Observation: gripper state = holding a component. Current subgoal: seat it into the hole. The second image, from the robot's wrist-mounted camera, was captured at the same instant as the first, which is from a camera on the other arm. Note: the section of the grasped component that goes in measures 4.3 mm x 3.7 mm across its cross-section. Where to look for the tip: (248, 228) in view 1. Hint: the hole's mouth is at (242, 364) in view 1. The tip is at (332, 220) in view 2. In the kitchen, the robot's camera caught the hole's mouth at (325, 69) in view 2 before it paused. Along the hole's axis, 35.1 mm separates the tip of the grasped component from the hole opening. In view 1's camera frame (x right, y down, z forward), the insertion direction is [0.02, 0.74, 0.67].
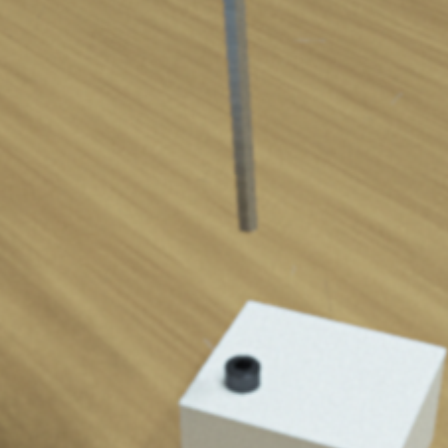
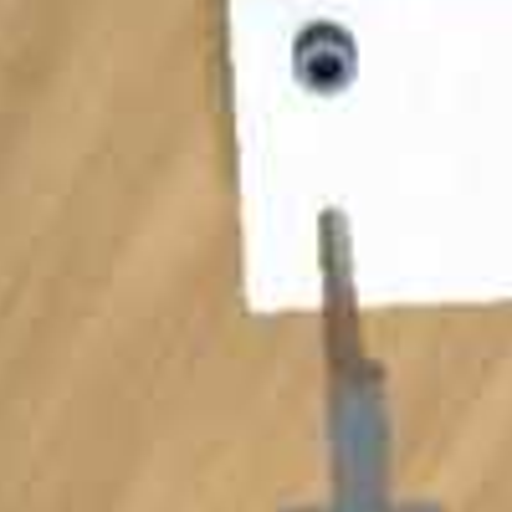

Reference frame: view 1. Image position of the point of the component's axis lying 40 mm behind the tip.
(235, 30)
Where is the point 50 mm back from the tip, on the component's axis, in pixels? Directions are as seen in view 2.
(353, 485)
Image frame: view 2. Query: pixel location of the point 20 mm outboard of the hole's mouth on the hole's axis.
(328, 145)
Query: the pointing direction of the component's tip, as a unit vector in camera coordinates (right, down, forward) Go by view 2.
[-0.05, -0.32, 0.95]
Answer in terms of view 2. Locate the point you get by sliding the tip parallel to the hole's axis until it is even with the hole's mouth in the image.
(327, 76)
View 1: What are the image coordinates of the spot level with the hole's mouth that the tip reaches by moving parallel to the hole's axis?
(247, 365)
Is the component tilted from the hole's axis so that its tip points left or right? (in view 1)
right
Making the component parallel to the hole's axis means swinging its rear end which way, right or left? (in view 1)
right
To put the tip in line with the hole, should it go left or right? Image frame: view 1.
left
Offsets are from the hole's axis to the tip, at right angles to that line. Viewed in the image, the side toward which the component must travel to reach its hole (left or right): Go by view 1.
Left
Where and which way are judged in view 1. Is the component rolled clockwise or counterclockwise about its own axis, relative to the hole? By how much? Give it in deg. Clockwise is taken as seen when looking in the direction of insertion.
Unclear from this view: probably between 8° clockwise and 28° counterclockwise. A closer look or another angle would help.
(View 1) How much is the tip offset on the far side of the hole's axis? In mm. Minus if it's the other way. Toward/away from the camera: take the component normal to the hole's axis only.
-0.3
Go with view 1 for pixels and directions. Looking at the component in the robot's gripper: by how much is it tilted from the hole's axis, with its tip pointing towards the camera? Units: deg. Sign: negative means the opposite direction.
2
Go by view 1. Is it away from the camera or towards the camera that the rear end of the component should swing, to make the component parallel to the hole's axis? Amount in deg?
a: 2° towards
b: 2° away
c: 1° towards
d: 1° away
a
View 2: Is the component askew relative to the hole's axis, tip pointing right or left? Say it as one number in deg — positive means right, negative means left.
-1
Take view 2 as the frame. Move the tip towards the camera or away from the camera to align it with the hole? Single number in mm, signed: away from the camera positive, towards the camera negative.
-1.1
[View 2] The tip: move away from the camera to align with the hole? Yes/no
no
